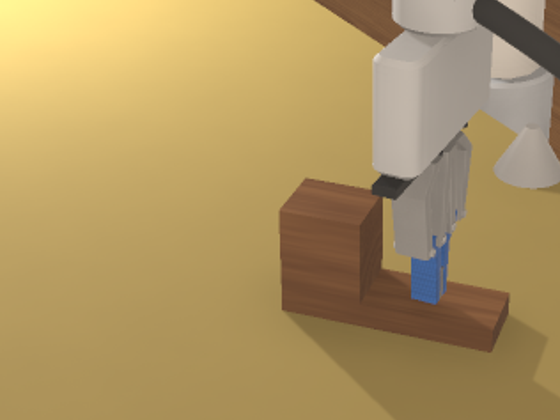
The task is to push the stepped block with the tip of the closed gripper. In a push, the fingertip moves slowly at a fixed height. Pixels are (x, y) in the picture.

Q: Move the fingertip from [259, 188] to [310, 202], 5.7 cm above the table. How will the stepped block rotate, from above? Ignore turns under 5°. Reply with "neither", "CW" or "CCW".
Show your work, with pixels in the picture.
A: In the picture, it goes mostly right.
The center of mass is at [359, 266]. Projected to the push's height, it's at [359, 218].
The push's line passes through the center of mass.
Pushing right, through the center of mass, slides it with almost no turn.
Answer: neither
